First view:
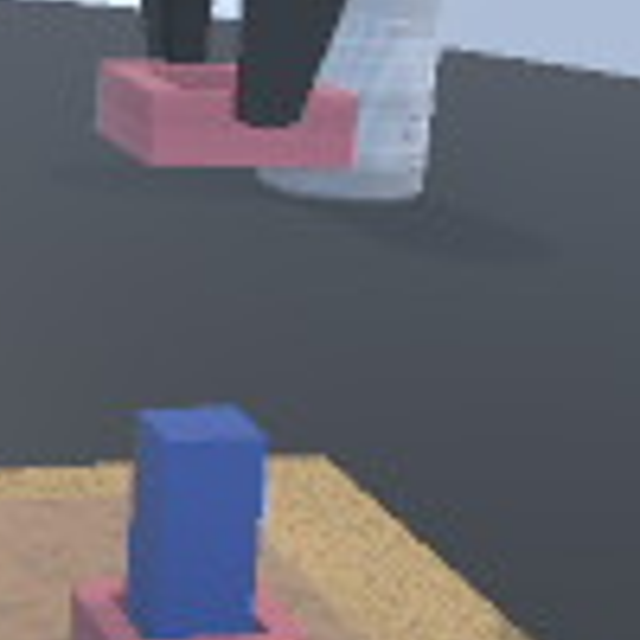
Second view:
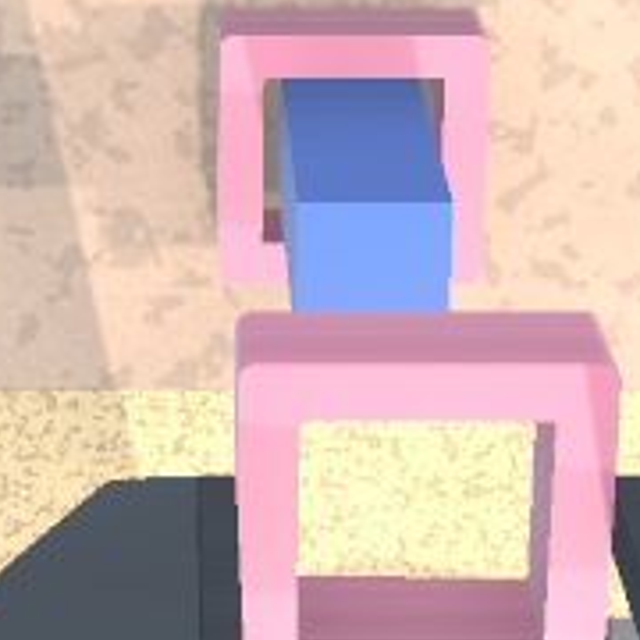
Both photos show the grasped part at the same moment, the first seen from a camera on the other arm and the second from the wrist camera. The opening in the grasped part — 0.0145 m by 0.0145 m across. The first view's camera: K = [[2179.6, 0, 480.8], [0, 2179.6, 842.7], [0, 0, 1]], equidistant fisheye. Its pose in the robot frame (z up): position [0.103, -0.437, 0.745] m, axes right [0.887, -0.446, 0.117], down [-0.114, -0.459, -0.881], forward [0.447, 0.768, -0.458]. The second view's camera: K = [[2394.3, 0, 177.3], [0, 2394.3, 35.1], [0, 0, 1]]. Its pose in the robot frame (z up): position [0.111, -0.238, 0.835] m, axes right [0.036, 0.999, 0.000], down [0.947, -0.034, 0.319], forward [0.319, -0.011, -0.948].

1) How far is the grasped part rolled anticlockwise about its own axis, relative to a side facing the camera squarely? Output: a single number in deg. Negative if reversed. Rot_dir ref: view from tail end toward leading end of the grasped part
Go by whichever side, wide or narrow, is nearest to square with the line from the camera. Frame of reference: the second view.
-11
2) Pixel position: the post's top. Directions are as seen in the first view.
(201, 423)
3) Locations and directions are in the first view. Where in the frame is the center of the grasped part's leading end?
(219, 148)
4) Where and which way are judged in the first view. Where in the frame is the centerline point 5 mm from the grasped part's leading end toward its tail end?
(224, 100)
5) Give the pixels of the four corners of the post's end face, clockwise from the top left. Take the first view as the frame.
(136, 409), (234, 406), (267, 437), (166, 441)
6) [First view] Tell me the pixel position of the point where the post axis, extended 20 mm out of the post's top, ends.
(216, 242)
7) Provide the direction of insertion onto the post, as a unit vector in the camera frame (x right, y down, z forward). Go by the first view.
[-0.12, 0.88, 0.46]
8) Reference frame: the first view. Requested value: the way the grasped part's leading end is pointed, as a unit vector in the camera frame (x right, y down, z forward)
[-0.12, 0.88, 0.46]
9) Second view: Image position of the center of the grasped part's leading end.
(412, 471)
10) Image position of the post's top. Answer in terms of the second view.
(373, 273)
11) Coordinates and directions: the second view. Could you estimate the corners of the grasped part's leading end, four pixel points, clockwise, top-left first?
(235, 308), (601, 308), (581, 627), (232, 627)
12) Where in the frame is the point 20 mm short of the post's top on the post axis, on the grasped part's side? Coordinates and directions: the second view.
(397, 401)
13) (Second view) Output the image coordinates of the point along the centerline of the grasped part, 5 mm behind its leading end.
(420, 513)
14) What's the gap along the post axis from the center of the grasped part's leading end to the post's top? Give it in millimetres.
30.1 mm
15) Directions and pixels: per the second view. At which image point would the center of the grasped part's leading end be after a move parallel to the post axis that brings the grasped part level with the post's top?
(373, 267)
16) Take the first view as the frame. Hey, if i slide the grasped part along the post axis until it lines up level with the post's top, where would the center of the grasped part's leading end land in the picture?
(197, 423)
